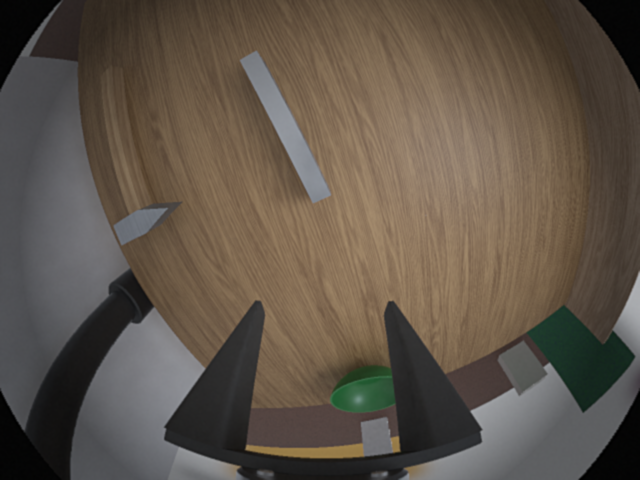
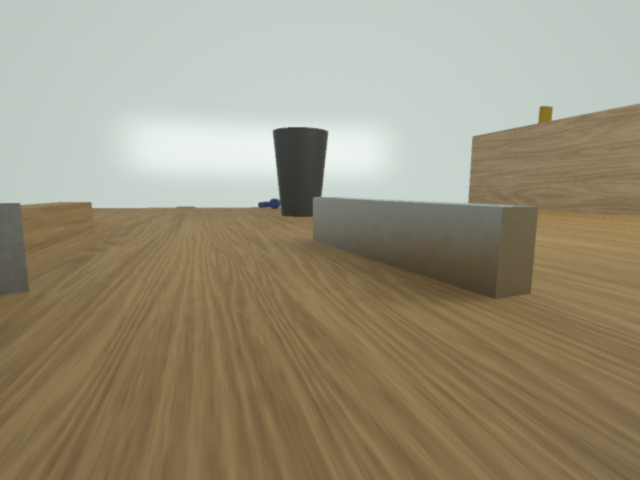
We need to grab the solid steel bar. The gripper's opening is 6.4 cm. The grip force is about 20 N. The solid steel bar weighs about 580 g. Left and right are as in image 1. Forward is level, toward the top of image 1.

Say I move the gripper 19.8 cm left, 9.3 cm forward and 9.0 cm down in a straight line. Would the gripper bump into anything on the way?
No
